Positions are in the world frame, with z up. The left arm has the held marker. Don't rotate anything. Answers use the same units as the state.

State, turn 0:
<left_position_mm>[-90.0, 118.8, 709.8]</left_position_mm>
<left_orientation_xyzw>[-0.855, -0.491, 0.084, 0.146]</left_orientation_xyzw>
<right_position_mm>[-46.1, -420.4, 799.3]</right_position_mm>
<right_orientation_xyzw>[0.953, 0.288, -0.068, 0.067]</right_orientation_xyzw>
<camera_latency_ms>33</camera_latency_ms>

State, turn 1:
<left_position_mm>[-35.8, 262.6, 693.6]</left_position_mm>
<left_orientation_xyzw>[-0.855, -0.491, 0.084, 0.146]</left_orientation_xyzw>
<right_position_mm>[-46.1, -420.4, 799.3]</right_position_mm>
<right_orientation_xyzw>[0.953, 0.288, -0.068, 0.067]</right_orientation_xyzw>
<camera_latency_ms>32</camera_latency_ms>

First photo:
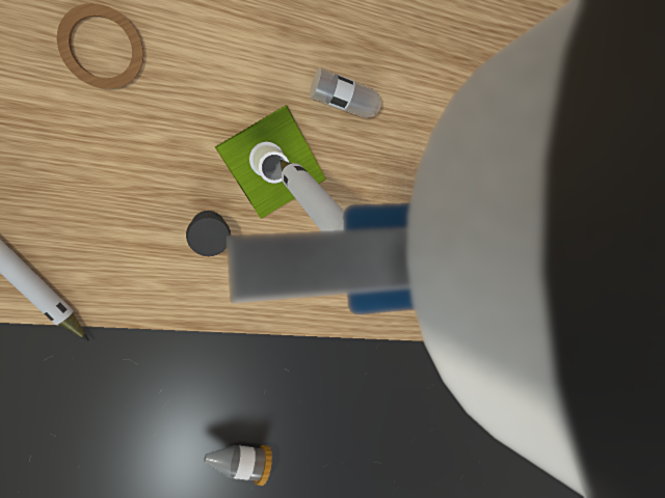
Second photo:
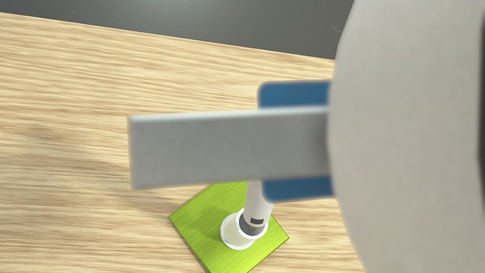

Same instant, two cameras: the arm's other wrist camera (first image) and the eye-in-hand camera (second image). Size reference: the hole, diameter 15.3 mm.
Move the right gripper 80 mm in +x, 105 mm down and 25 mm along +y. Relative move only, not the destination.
[80.0, 25.0, -105.0]
